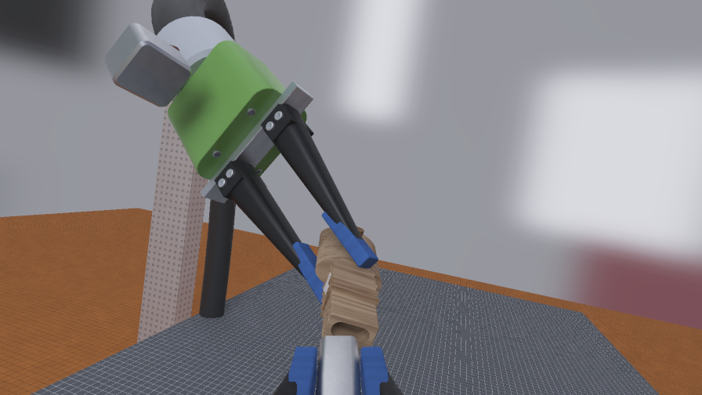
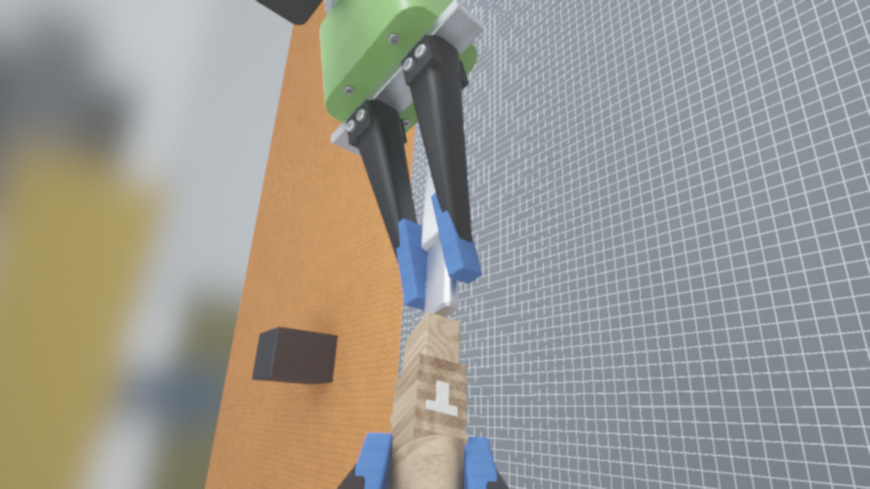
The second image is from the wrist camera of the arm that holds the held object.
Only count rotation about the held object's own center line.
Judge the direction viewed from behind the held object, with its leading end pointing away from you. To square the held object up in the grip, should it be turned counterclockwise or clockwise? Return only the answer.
Counterclockwise
